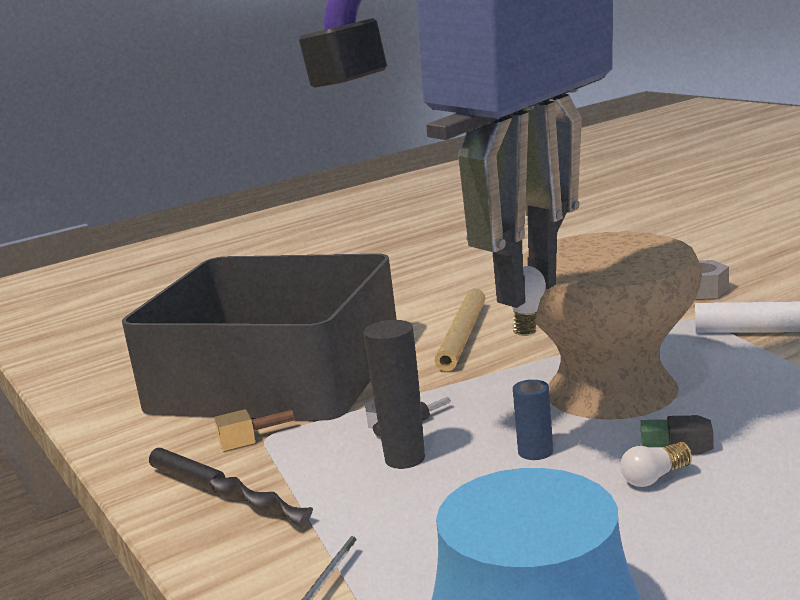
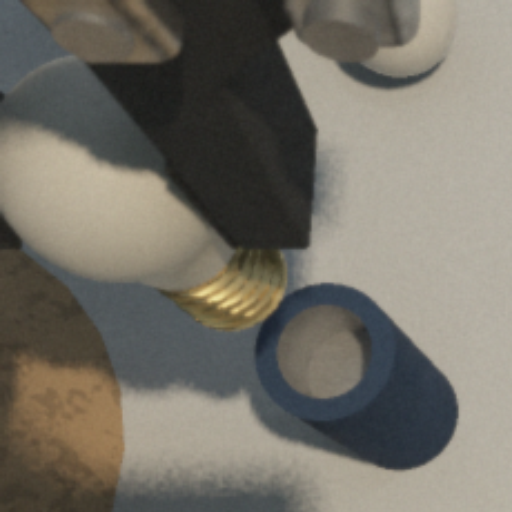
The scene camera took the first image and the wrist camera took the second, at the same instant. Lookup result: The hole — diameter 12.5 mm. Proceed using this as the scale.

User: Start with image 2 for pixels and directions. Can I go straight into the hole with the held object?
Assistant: No. Tilt the held object's back end 3° right and 5° down in the image, pivoting on its leading end. Move the held object 0.6 mm left and 0.7 mm up in the image. Then slide it straight in.

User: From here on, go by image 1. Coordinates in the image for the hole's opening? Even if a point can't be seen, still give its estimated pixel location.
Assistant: x=530, y=387

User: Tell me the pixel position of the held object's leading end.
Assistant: x=524, y=331

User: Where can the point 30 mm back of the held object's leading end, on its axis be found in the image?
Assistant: x=525, y=274

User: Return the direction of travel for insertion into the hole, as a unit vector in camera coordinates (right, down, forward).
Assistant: [0.12, 0.93, 0.35]

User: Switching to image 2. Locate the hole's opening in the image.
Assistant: x=324, y=351

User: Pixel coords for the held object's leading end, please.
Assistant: x=235, y=281

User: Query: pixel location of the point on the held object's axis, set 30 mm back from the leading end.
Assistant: x=76, y=139

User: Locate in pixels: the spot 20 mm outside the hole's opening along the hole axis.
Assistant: x=267, y=304

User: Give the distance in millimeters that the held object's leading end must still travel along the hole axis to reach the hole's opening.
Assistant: 30.6 mm

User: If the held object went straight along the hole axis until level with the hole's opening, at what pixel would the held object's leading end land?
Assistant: x=328, y=356

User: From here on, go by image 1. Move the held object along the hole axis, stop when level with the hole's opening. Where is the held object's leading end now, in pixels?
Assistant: x=528, y=387

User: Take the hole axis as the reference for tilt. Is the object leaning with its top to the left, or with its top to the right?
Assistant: Top to the right

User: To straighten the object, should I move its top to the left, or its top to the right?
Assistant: Top to the left
